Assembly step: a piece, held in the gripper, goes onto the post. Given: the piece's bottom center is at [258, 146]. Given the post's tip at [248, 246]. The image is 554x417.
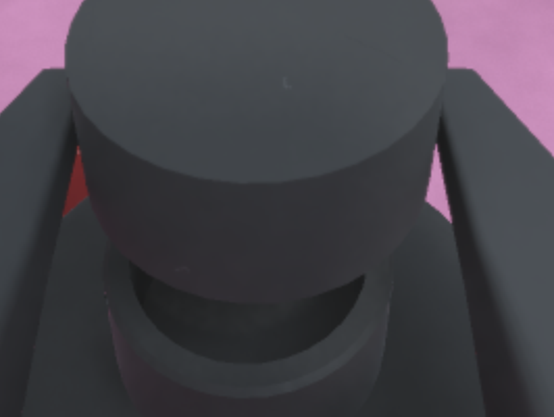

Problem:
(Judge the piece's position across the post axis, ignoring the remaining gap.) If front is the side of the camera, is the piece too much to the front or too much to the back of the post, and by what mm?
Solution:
Too much to the back, 4 mm.

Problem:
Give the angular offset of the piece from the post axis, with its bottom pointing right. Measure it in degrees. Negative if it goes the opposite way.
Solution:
0
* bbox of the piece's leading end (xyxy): [85, 34, 430, 304]
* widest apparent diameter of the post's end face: 280 px
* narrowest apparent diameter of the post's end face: 245 px
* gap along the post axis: 16 mm
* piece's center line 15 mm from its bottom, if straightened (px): [257, 66]
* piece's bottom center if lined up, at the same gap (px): [247, 172]
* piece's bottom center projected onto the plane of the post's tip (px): [259, 219]
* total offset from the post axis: 5 mm
